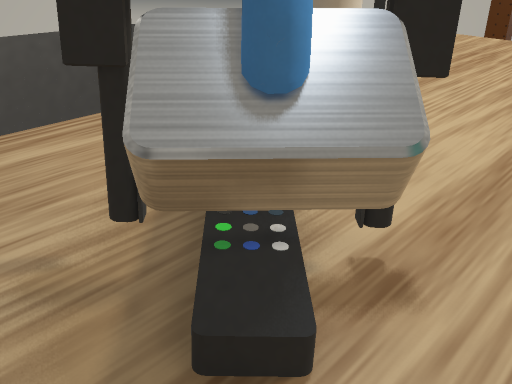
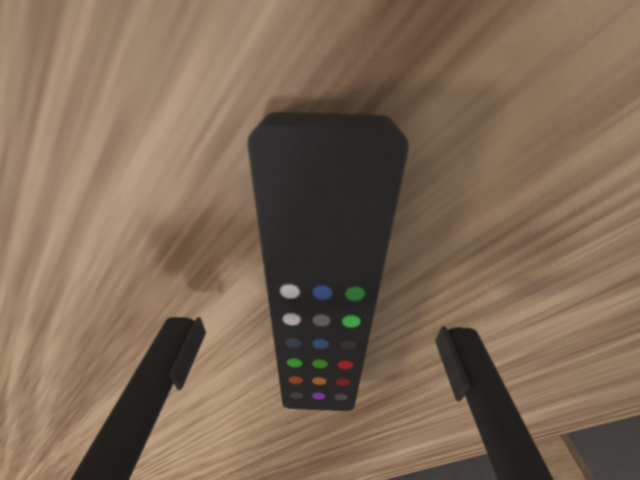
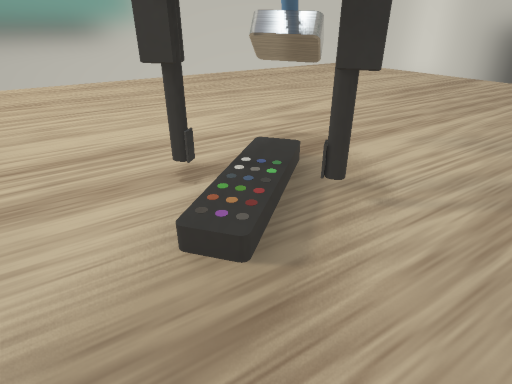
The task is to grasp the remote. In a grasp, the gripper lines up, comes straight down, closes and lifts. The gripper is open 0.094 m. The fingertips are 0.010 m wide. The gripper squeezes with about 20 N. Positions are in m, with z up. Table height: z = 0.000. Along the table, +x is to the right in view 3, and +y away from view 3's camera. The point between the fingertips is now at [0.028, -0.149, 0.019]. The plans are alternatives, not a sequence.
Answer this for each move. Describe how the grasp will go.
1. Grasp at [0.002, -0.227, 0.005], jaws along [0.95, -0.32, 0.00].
It slips out as the fingers close.
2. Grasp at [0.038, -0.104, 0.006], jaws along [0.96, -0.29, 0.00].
It's held firmly, and lifts cleanly.
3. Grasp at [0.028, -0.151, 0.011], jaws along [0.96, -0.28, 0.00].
It's held firmly, and lifts cleanly.
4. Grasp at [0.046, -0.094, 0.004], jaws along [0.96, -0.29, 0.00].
It's held firmly, and lifts cleanly.
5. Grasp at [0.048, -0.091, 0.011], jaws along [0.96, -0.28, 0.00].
It's held firmly, and lifts cleanly.
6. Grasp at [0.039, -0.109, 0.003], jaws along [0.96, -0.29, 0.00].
It's held firmly, and lifts cleanly.
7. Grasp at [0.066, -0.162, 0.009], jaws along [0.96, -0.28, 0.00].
A finger hits the remote on the way in.
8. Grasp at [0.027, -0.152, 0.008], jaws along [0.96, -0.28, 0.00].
It's held firmly, and lifts cleanly.
